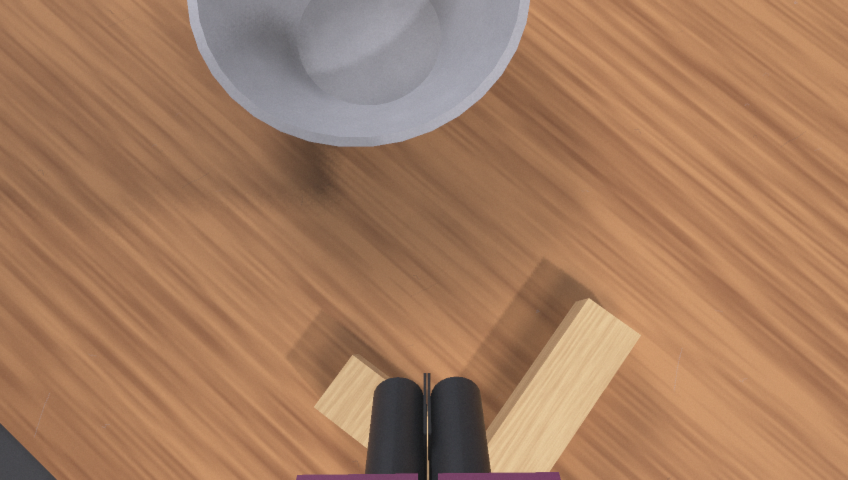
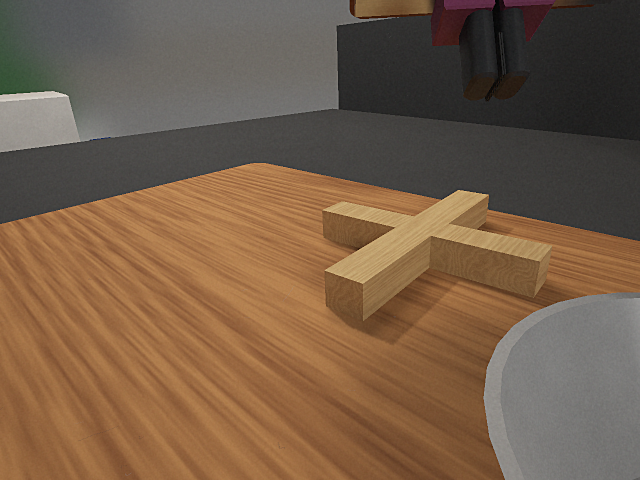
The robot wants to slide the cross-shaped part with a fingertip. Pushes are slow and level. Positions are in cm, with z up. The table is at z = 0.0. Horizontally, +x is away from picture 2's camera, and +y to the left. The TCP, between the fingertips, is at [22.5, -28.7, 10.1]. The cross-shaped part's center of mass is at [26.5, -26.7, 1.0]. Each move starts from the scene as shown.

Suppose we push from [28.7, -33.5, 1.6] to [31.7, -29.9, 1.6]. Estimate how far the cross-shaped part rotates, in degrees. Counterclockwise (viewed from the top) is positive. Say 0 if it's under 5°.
22

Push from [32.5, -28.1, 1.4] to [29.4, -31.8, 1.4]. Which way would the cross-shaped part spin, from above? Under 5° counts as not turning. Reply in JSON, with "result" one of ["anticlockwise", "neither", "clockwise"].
{"result": "clockwise"}

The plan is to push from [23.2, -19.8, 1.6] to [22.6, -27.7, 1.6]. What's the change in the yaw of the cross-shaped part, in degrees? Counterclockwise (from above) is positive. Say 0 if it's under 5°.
40

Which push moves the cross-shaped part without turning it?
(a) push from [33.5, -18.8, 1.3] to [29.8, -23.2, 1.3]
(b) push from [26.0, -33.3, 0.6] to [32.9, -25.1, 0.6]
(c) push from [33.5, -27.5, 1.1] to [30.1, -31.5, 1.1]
(a)

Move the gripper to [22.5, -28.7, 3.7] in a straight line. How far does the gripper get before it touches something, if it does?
All the way
